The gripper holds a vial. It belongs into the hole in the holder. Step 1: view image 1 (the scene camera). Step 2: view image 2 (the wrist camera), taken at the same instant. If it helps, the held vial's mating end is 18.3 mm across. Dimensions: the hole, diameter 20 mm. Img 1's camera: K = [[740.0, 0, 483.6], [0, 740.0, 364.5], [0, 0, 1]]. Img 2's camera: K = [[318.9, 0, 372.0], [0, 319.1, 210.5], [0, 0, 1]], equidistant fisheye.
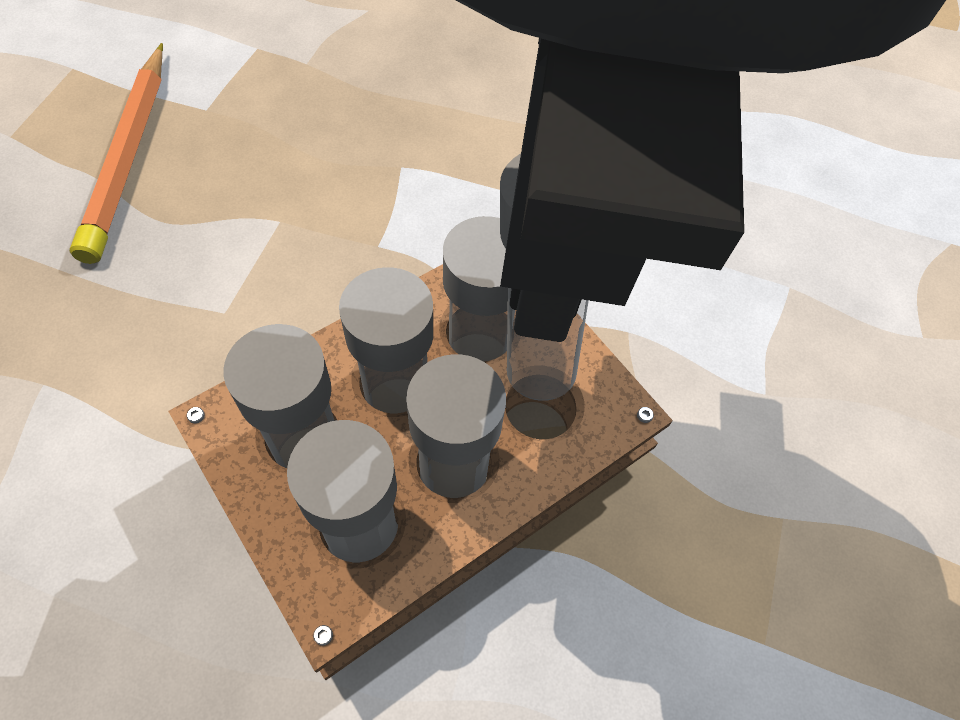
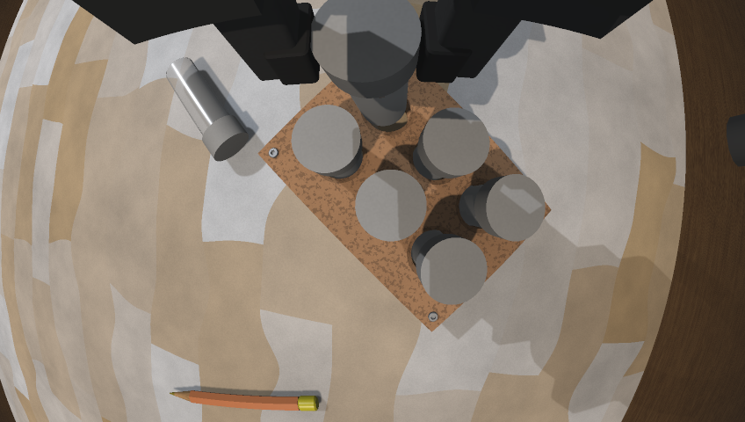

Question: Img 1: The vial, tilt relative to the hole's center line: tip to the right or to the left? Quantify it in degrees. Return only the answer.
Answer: 5 degrees right
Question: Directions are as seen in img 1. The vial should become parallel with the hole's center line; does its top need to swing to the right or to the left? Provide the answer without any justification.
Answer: right
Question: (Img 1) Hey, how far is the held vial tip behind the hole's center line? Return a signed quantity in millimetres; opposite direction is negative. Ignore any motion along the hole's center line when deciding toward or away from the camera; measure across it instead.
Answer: +2
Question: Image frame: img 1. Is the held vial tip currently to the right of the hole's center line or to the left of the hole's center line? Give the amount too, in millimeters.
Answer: 2 mm left
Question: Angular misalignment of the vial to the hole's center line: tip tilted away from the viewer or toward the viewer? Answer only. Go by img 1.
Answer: toward
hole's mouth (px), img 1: x=541, y=403
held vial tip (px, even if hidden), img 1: x=541, y=372
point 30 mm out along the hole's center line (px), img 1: x=556, y=348
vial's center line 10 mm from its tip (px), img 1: x=543, y=350
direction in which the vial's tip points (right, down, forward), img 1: [0.02, 0.55, 0.83]
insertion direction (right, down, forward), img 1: [-0.05, 0.48, 0.87]
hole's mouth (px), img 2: x=388, y=108
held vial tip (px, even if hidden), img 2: x=383, y=103
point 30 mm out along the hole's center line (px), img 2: x=391, y=83
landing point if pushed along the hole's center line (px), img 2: x=382, y=112
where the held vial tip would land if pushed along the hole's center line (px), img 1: x=536, y=394
